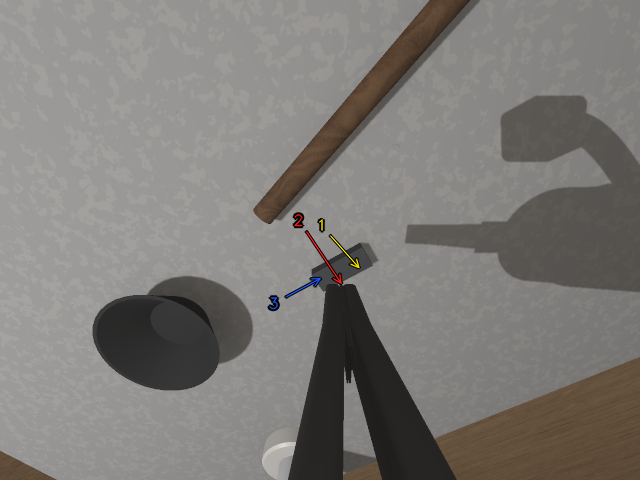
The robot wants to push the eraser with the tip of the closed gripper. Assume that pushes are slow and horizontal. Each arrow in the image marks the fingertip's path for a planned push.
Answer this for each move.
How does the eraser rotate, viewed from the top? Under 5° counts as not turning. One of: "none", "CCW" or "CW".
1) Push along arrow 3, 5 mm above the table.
none
